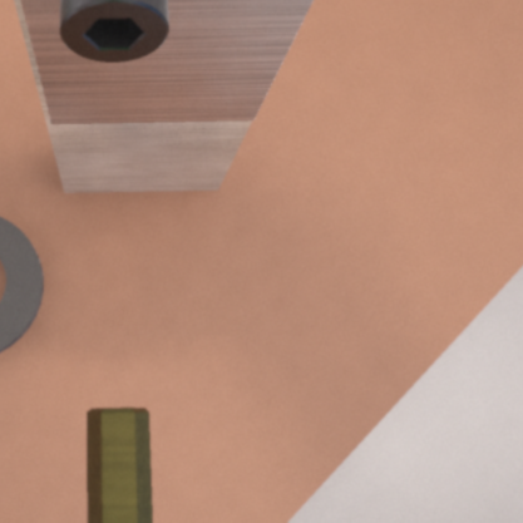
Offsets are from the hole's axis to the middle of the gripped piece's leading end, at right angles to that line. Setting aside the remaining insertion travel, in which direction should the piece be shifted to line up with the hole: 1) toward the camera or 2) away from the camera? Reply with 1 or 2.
1
